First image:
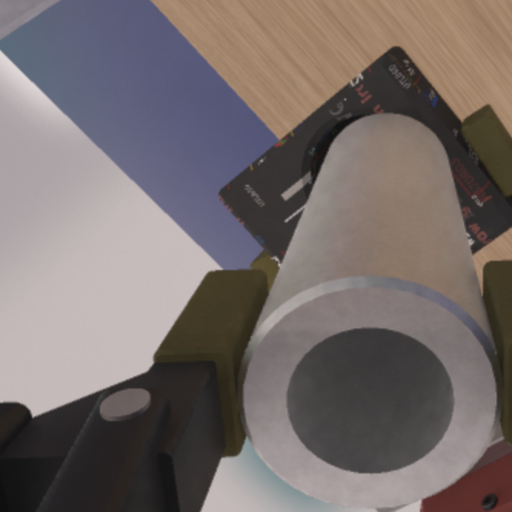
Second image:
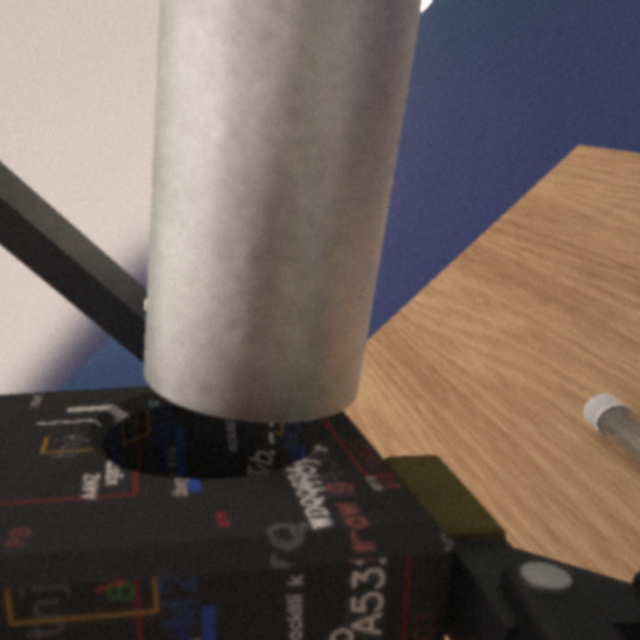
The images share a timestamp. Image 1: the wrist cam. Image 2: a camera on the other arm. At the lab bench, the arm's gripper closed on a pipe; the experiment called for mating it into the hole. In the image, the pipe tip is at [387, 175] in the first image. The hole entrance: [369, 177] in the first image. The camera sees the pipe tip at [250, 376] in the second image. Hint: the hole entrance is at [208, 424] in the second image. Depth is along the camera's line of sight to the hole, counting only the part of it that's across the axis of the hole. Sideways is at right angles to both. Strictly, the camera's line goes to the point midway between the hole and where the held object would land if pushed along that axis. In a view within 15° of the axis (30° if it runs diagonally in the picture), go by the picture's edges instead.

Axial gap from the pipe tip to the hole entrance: 7.9 mm

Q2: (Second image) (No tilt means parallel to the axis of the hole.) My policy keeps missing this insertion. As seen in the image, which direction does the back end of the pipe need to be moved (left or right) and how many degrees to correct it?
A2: Left, 6 degrees

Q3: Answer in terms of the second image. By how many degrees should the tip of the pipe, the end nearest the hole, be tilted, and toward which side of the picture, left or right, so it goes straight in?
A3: 6° to the right

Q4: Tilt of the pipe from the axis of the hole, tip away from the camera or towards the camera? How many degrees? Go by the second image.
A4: 3° away
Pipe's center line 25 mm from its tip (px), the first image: [384, 208]
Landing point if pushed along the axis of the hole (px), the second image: [250, 424]
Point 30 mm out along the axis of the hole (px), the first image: [347, 216]
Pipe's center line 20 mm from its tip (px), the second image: [263, 243]
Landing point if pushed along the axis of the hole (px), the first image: [391, 166]

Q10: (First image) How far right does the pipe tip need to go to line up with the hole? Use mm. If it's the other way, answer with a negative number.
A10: -3.8

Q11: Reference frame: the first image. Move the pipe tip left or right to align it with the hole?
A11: Left
